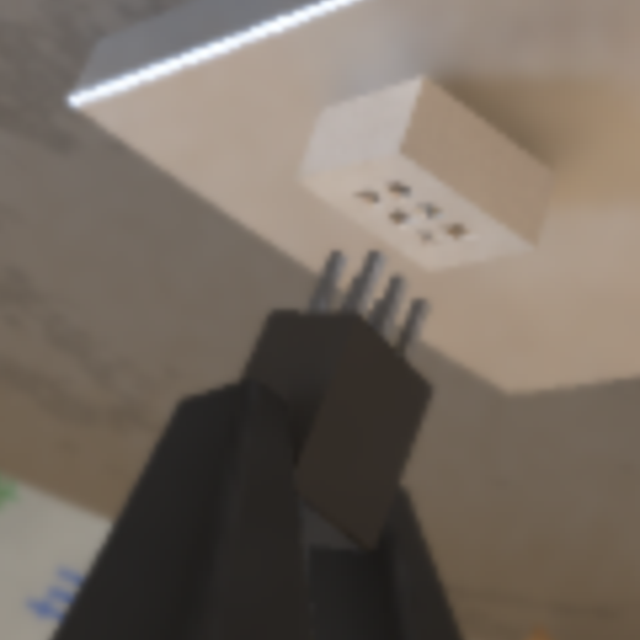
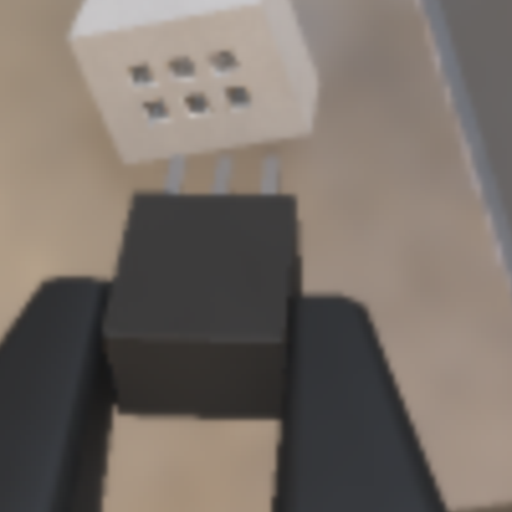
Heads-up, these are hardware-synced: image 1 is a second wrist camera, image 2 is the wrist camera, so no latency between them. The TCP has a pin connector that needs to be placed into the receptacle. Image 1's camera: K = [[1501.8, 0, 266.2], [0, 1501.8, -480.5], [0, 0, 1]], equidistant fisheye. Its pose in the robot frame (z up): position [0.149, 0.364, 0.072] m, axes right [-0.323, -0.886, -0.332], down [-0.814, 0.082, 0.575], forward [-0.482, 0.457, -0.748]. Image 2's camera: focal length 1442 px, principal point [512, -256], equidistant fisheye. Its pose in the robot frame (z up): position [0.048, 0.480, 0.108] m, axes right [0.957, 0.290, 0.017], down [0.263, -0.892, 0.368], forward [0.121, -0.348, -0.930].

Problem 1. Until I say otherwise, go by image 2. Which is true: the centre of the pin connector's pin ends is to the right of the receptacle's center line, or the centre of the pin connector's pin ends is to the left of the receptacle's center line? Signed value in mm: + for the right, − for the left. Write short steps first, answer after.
Leading end at [227, 179], receptacle at [189, 87]
Gap along the axis ≈ 8.5 mm
Pushed straight in, it lands at [243, 113]
Its miss has a component of 59.1 px to the right
Scale that way ≈ 12.6 px/mm
Offset = 59.1 / 12.6 = 4.7 mm
Answer: 4.7
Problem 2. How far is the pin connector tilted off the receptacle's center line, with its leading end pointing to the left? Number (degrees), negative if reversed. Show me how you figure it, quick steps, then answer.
Leading end at [227, 179]
20 mm back along its center line: [199, 372]
If it were straight, that would be at [183, 370]
The difference has a component of 15.6 px to the right
At about 15.71 px/mm, that's 15.6 / 15.71 = 1.0 mm
Its tail end leans asin(1.0 / 20) = 3° that way, so its leading end points to the left
Answer: 3
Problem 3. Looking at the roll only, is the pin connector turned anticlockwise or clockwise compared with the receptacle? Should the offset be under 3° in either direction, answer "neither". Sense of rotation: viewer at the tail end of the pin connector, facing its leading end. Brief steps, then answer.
Across its leading end, its midline runs from [174, 178] to [281, 180]
Matched to the receptacle, that would run from [177, 188] to [278, 169]
So it's rolled about 15° clockwise
Answer: Clockwise
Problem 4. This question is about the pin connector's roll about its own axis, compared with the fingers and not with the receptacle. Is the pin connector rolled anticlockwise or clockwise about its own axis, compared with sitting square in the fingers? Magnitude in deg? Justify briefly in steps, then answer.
Across its leading end, its midline runs from [174, 178] to [281, 180]
Square in the fingers, that would run from [174, 178] to [281, 180]
So it's rolled about 0°
Answer: 0°
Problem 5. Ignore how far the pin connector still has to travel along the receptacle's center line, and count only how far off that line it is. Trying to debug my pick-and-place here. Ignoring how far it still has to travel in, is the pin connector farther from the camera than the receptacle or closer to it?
Farther
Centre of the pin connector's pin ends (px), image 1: [381, 279]
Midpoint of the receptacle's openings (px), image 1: [415, 215]
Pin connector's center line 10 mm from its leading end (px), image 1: [337, 389]
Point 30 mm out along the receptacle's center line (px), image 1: [295, 547]
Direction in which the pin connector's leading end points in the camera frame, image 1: [0.36, -0.53, 0.77]
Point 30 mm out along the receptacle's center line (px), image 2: [110, 357]
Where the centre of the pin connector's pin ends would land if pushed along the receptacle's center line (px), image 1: [412, 187]
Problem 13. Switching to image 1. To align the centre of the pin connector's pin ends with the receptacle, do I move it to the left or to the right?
Right
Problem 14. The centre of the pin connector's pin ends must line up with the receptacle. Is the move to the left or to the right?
Right
